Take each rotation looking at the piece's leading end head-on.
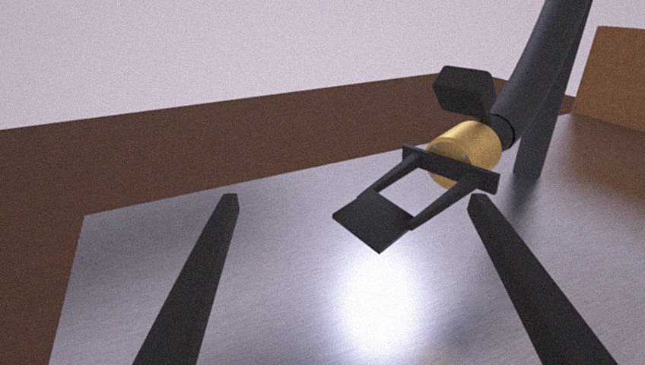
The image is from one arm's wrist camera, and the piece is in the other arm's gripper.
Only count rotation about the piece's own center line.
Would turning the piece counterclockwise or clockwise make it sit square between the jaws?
Counterclockwise
